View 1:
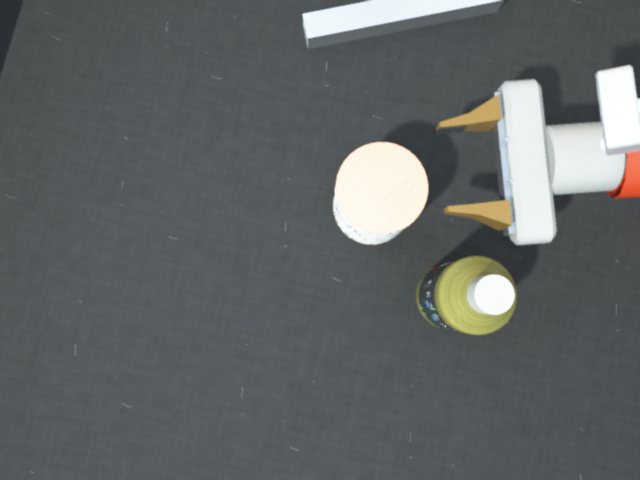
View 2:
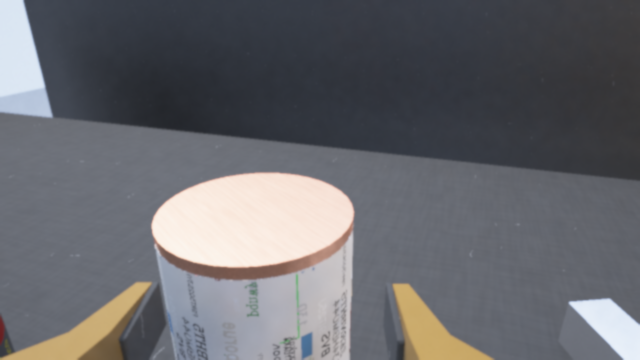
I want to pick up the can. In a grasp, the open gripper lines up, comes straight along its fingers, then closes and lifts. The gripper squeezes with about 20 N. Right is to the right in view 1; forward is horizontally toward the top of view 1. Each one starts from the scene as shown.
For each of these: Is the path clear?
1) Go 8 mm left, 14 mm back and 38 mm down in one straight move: Yes.
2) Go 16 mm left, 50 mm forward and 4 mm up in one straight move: Yes.
